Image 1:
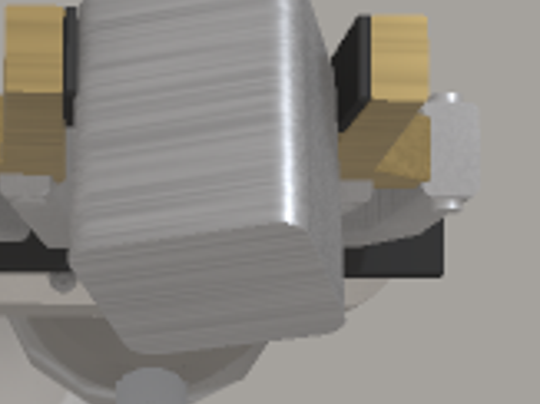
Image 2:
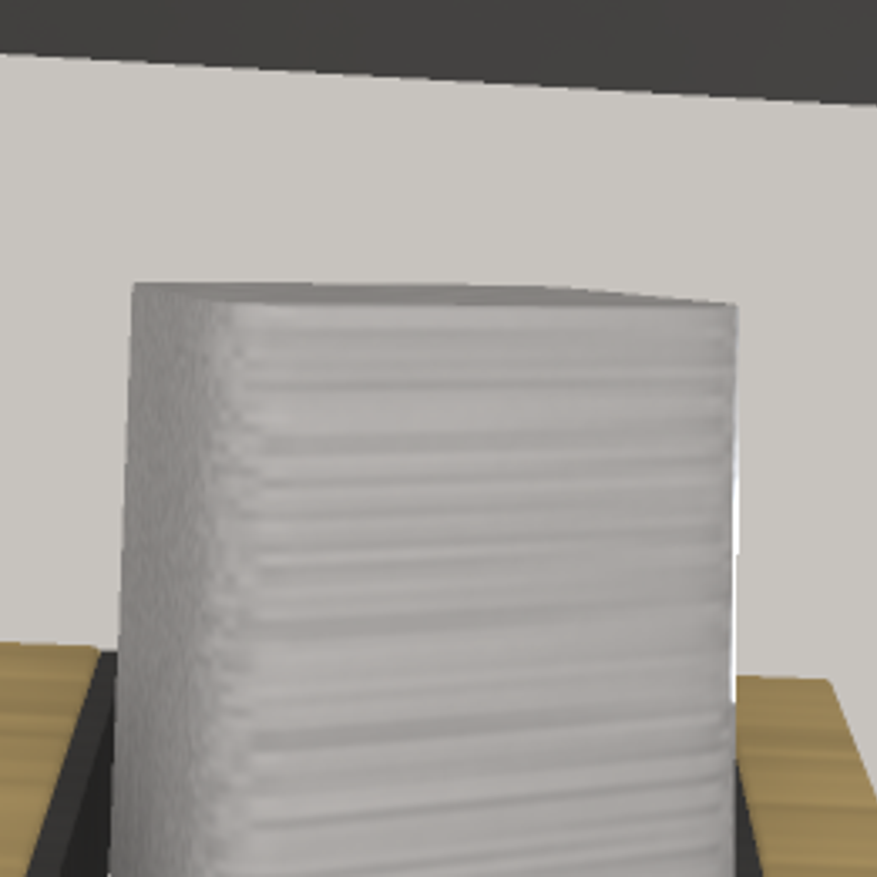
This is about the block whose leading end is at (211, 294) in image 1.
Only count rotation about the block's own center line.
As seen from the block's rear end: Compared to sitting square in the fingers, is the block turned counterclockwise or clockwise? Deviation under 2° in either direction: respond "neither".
clockwise
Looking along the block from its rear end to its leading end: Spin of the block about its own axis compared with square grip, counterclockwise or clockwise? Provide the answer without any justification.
clockwise
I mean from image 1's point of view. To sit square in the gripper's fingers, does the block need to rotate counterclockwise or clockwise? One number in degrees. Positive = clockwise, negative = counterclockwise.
+19
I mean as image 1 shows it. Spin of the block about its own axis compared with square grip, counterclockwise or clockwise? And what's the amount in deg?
19° counterclockwise
